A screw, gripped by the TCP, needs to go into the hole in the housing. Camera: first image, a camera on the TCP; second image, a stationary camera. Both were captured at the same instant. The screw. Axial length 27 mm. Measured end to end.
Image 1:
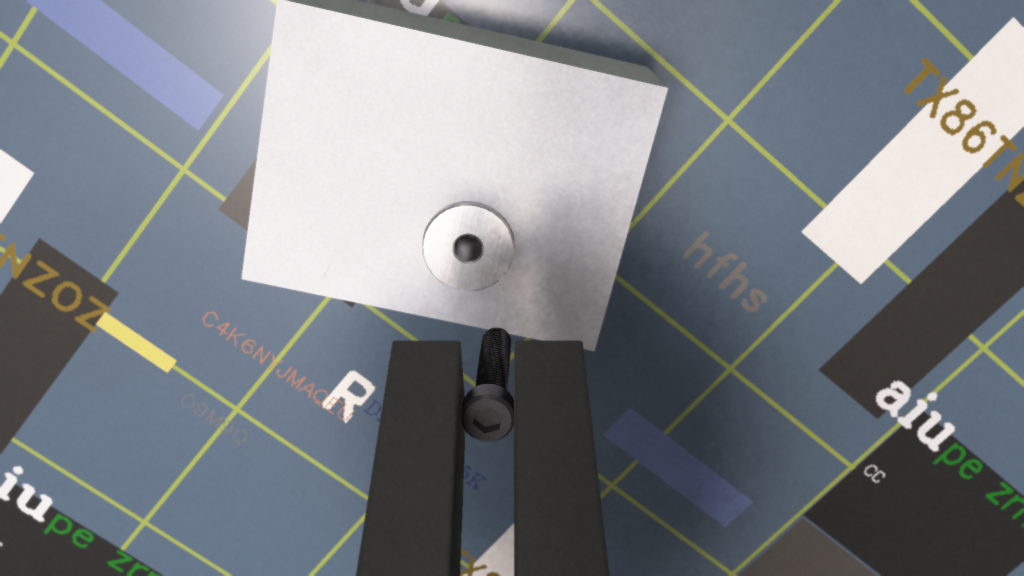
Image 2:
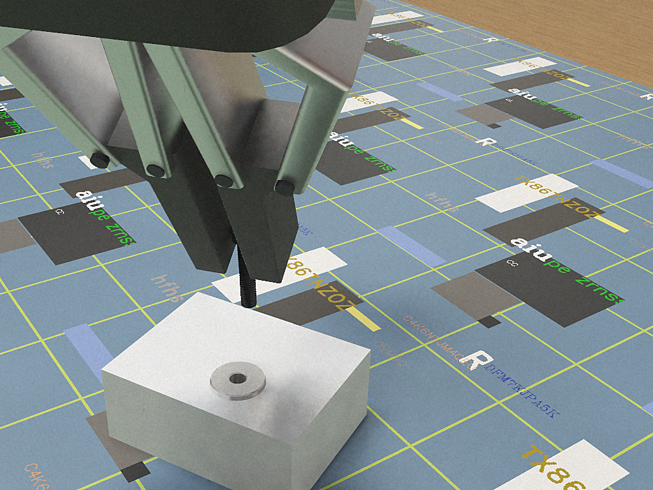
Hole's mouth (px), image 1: [468, 248]
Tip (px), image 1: [496, 339]
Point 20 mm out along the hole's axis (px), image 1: [463, 284]
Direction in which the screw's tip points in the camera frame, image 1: [0.03, -0.37, 0.93]
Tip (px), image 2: [249, 304]
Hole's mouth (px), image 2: [237, 377]
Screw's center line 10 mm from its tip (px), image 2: [247, 276]
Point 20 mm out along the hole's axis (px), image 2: [236, 328]
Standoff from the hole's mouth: 33.7 mm
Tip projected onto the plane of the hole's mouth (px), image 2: [250, 390]
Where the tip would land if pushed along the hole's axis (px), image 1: [499, 271]
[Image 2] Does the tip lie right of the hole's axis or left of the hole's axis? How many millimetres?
Right, 4.0 mm
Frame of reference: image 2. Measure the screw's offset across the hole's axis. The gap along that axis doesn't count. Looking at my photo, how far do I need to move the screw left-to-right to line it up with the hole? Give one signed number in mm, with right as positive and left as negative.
-4.0 mm
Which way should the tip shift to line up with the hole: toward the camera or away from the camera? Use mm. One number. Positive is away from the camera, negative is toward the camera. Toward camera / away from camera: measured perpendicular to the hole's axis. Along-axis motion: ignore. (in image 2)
6.8
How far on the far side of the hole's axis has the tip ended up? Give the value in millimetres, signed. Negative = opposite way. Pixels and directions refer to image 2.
-6.8
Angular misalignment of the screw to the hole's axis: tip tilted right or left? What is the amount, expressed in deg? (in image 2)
Right, 2 deg
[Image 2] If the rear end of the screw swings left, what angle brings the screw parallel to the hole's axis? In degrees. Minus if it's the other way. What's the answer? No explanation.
-2
